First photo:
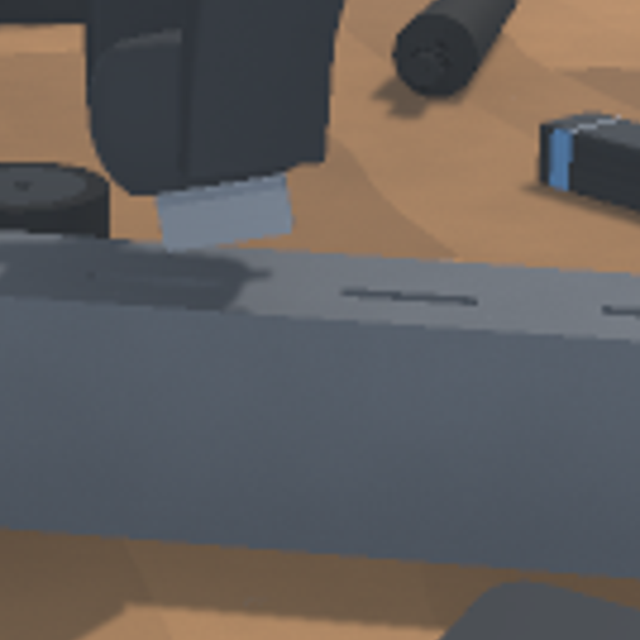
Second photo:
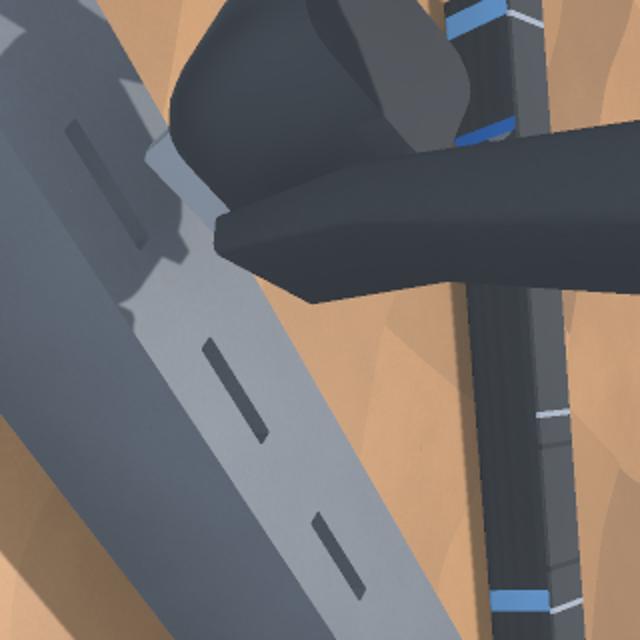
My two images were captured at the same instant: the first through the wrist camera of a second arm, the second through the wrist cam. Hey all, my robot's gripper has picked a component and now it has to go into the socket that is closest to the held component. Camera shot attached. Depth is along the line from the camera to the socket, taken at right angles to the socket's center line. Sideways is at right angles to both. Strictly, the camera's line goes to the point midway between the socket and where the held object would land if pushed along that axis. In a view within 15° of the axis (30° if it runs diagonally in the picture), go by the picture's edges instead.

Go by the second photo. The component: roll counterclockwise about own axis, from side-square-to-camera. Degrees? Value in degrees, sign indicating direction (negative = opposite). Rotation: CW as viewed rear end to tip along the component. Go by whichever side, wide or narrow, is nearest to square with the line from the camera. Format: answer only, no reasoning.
15
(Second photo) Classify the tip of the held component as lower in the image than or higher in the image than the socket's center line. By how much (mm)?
Lower, 6.2 mm
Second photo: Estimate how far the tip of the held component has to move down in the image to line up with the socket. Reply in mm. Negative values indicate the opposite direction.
-6.2
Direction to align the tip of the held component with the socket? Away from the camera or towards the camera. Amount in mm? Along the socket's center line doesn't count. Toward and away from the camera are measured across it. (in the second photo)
Towards, 10.5 mm
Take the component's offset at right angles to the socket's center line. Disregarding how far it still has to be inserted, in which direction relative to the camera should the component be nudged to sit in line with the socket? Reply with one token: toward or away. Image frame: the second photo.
toward
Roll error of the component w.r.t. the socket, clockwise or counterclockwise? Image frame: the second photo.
Counterclockwise
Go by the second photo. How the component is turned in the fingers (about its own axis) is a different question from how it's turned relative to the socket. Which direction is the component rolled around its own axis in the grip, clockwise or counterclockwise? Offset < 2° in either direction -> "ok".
Clockwise
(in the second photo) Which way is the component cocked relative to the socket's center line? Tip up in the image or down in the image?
Down
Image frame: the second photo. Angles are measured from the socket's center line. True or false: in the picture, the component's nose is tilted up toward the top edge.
False
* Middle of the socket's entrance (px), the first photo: x=154, y=279
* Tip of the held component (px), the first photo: x=230, y=240
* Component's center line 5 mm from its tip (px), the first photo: x=224, y=207
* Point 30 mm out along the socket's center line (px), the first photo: x=156, y=71
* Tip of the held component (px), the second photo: x=192, y=200
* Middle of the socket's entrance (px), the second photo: x=108, y=186
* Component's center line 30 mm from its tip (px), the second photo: x=390, y=47
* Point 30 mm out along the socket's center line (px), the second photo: x=318, y=84
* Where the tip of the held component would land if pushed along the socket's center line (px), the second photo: x=169, y=210
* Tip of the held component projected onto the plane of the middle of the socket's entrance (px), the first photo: x=229, y=265
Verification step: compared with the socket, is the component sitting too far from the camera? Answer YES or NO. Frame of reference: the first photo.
YES
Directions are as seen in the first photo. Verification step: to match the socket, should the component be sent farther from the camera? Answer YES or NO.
NO
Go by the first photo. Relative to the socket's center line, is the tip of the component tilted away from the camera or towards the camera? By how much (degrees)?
Towards, 6°
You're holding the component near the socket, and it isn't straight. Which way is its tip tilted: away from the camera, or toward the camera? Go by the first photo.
toward
